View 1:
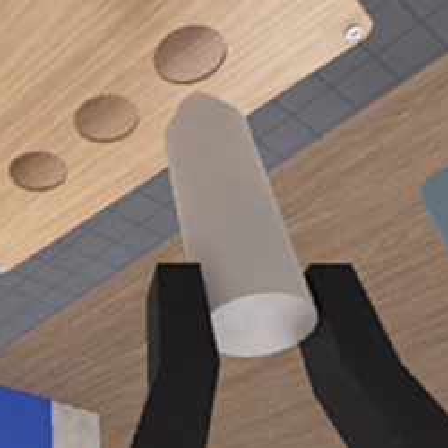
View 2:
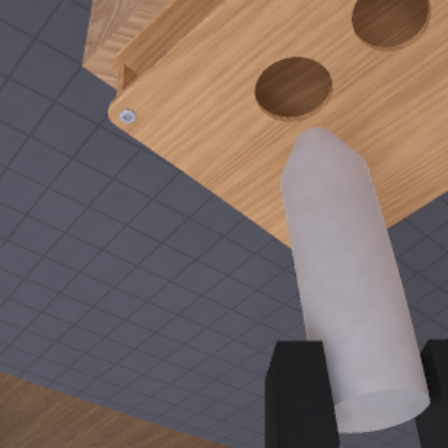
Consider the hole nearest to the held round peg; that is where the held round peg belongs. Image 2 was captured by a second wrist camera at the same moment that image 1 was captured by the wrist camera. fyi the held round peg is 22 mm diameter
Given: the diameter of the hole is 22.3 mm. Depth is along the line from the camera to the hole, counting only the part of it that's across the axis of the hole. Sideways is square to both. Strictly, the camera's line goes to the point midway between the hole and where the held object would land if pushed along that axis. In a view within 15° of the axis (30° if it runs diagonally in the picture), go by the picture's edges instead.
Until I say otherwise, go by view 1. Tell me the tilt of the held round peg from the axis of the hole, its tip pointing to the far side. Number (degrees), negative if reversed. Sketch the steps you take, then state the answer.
If it were straight, the held round peg would be seen about 43° from end-on
It's seen about 38° from end-on
Its back end leans 43 - 38 = 5° to the near side, so its tip points to the far side
So: 5
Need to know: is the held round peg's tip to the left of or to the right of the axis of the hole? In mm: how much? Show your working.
Tip at [197, 106], hole at [189, 56]
Gap along the axis ≈ 22.8 mm
Pushed straight in, it lands at [184, 56]
Its miss has a component of 5.0 px left
Scale that way ≈ 3.41 px/mm
Offset = 5.0 / 3.41 = 1.5 mm
So: left, 1.5 mm
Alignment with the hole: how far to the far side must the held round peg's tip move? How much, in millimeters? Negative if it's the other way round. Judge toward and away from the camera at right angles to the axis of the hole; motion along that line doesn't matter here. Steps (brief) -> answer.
View 1: tip at [197, 106], hole at [189, 56]
View 2: tip at [314, 141], hole at [294, 90]
Let g be the gap along the axis, d the offset away from view 1's camera, and s the offset to the right in view 1
s ≈ -1.5 mm
In view 1 it looks 13.7 mm out along the axis: 0.63 g + 0.78 d = 13.7
In view 2 it looks 13.8 mm out along the axis: 0.58 g - 0.81 d = 13.8
Solving: g = 22.7 mm, d = -0.8 mm
So: 0.8
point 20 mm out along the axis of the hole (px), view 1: [201, 100]
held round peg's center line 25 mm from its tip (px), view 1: [213, 164]
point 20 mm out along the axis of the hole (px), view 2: [306, 134]
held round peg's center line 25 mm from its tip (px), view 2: [333, 217]
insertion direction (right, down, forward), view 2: [-0.02, -0.78, 0.62]
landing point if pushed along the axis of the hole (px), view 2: [299, 90]
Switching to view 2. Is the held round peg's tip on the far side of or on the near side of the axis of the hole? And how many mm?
far side, 0.7 mm
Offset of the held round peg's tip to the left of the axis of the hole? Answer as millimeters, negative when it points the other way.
-1.5
